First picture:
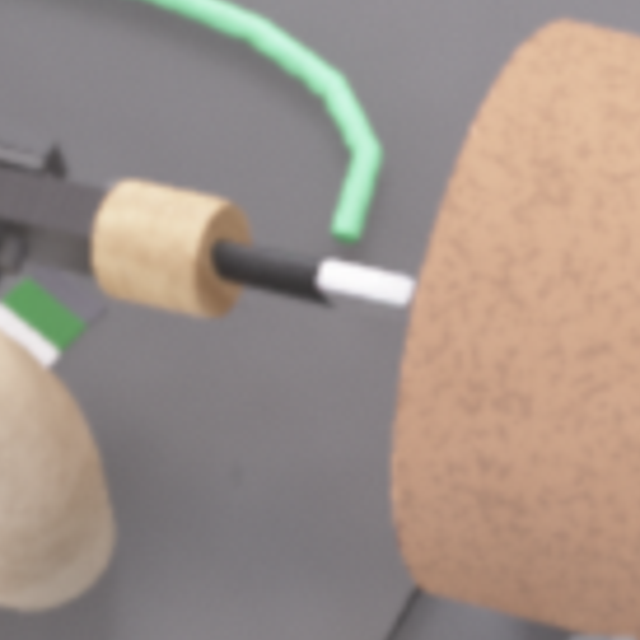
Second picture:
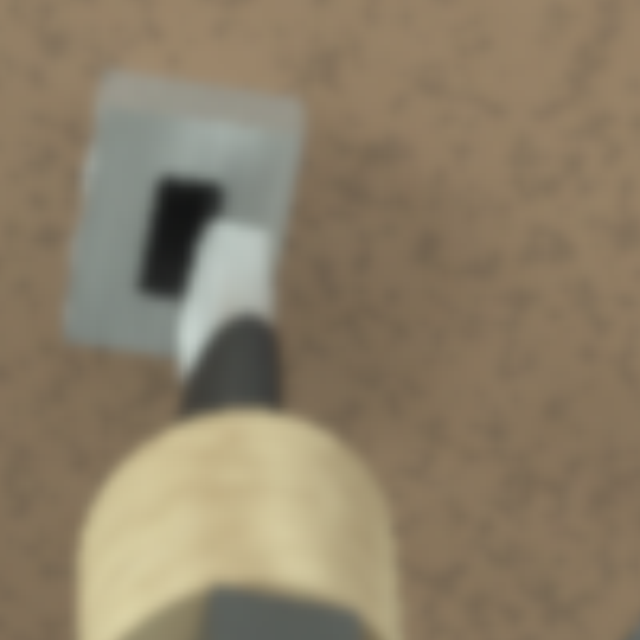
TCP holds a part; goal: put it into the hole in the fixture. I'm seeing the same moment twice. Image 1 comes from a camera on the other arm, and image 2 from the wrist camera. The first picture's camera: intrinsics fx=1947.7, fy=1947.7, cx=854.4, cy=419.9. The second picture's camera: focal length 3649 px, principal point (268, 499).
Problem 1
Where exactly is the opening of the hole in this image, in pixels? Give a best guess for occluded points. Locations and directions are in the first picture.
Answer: (452, 293)
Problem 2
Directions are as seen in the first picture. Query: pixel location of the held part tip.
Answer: (416, 302)
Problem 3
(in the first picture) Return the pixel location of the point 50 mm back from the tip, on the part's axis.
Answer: (50, 223)
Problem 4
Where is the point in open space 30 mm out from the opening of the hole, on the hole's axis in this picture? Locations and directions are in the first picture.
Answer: (232, 240)
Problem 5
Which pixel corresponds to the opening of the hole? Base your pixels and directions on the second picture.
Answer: (181, 239)
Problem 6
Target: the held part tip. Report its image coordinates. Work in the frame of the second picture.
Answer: (225, 281)
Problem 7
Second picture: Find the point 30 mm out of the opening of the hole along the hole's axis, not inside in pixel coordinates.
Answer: (175, 542)
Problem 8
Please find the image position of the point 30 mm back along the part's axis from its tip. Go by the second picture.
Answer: (238, 606)
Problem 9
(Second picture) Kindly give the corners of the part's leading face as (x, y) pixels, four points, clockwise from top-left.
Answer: (209, 217), (272, 229), (240, 343), (178, 331)
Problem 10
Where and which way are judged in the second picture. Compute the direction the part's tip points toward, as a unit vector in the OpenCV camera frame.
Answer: [-0.03, -0.56, 0.83]
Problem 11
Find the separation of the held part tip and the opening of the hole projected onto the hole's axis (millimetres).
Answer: 4.0 mm
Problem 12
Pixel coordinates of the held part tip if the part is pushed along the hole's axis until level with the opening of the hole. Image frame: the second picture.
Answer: (224, 245)
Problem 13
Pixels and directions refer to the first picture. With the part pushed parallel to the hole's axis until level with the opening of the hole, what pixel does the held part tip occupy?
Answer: (445, 310)
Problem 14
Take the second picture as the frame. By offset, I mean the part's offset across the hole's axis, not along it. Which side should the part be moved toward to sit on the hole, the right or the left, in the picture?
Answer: left
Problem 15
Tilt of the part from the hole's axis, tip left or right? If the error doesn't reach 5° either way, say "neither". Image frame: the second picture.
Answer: neither
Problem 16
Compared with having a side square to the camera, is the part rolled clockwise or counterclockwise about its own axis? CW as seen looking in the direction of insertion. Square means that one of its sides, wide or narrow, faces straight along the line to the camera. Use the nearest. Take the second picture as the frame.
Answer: clockwise
